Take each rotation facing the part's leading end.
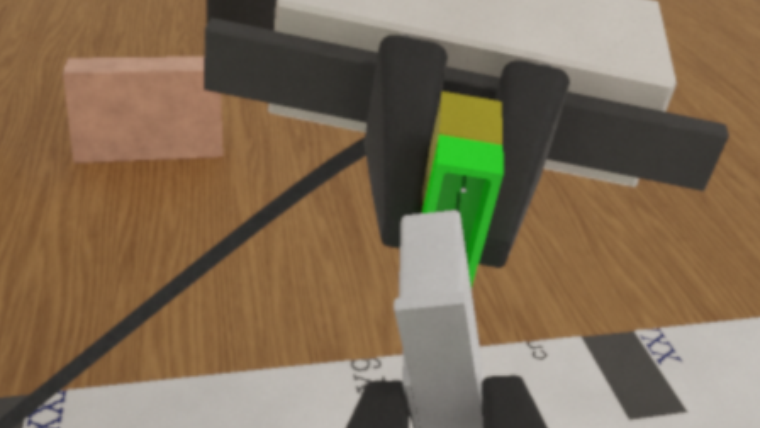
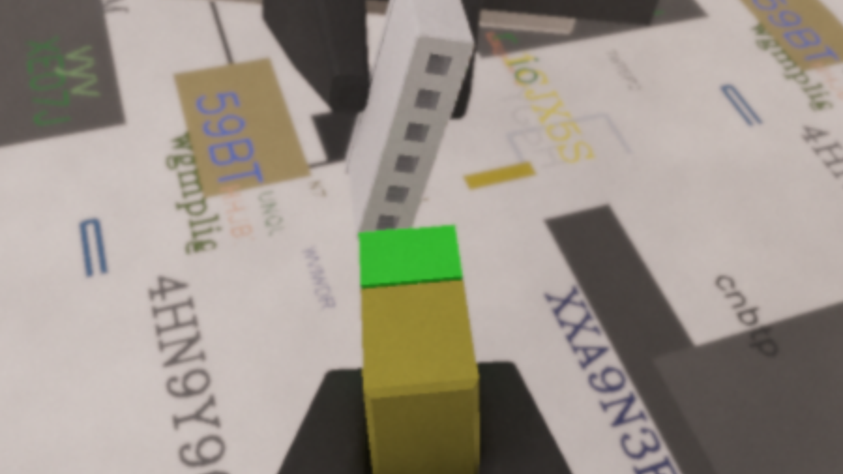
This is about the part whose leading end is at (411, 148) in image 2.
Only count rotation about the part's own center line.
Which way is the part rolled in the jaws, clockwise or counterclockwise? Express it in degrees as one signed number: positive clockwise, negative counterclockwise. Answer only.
5
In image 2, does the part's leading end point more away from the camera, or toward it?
Toward
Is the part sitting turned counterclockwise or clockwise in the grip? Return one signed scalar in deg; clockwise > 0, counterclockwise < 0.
5
